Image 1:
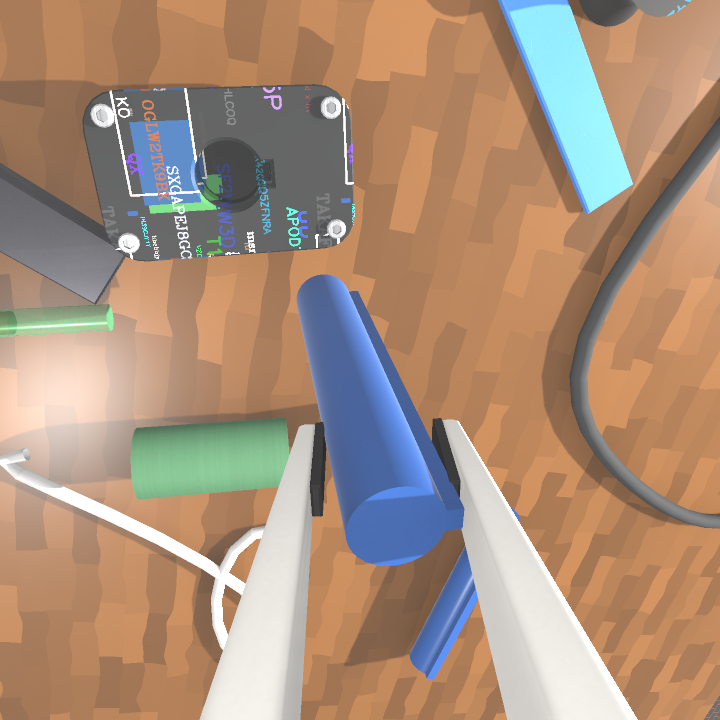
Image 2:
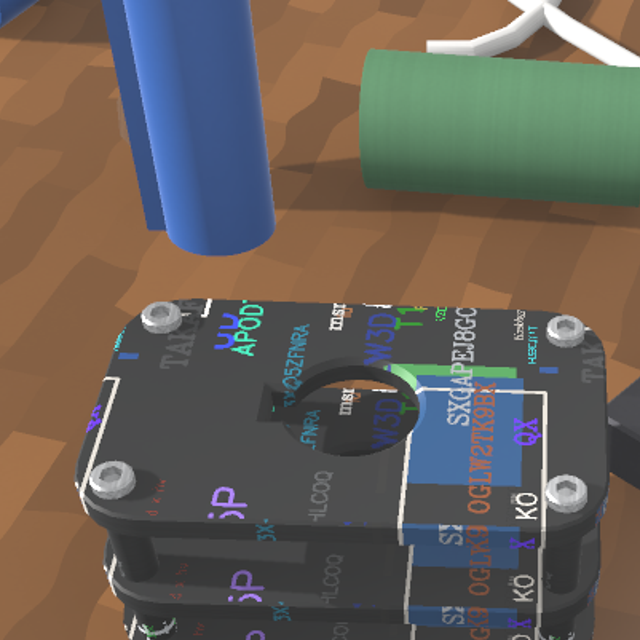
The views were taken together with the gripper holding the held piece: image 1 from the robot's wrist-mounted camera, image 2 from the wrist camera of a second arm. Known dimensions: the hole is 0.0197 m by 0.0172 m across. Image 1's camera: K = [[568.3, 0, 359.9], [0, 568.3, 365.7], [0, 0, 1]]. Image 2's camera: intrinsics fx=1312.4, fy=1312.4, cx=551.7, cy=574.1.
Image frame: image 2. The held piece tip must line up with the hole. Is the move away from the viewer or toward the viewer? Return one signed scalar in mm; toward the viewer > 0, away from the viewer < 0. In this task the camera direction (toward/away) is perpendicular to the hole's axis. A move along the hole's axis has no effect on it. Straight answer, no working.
40
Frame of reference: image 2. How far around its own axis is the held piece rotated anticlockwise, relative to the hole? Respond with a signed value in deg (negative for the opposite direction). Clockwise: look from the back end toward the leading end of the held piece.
0
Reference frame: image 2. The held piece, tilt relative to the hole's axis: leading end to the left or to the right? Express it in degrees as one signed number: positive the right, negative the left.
-1
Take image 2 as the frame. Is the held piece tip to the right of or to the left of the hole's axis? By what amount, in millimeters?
14 mm left
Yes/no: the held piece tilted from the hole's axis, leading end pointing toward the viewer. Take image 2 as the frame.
yes
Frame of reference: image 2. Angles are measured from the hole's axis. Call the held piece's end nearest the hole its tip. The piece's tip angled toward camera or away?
toward
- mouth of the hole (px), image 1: (228, 176)
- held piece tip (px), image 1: (323, 300)
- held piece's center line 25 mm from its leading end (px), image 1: (334, 336)
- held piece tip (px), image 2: (221, 225)
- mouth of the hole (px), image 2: (353, 404)
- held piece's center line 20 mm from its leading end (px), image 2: (201, 96)
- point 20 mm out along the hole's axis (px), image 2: (340, 279)
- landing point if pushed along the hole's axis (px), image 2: (223, 234)
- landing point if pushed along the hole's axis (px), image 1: (322, 298)
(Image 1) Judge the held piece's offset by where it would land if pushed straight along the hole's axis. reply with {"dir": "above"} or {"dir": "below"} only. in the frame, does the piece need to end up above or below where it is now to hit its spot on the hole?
{"dir": "above"}
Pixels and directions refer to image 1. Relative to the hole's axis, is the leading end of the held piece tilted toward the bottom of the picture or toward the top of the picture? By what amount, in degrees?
3° up
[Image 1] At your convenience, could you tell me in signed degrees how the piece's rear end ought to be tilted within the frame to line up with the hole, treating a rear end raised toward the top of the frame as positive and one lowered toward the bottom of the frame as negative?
+3°
